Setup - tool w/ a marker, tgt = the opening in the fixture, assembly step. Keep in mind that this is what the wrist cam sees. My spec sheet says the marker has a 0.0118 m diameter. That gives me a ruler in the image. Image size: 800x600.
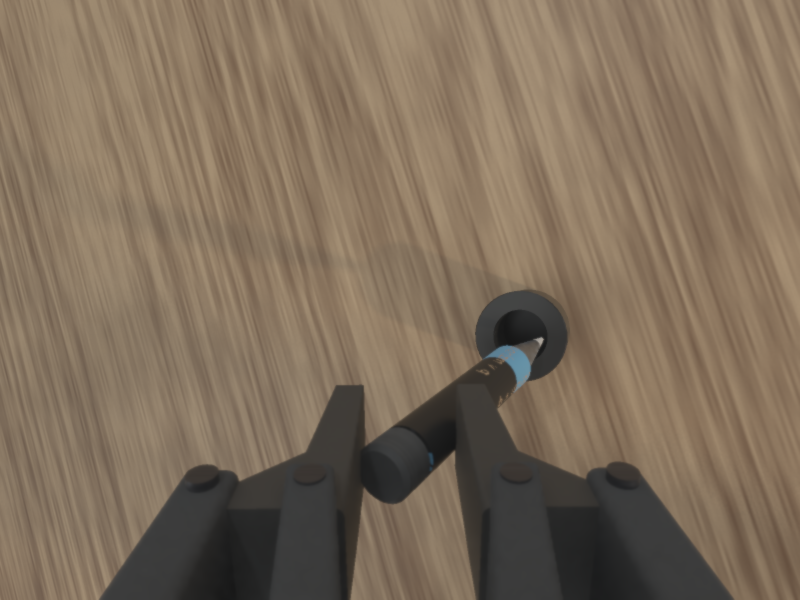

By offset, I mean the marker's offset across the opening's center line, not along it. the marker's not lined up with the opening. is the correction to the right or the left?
to the left
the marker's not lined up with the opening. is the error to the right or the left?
to the right
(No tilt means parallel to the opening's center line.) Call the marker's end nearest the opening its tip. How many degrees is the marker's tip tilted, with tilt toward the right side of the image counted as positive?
14°
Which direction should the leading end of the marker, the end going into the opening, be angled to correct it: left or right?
left
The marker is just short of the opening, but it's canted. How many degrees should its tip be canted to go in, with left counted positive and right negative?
+14°
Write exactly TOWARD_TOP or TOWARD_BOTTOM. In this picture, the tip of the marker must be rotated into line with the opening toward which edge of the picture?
TOWARD_BOTTOM
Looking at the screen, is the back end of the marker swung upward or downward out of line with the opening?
downward
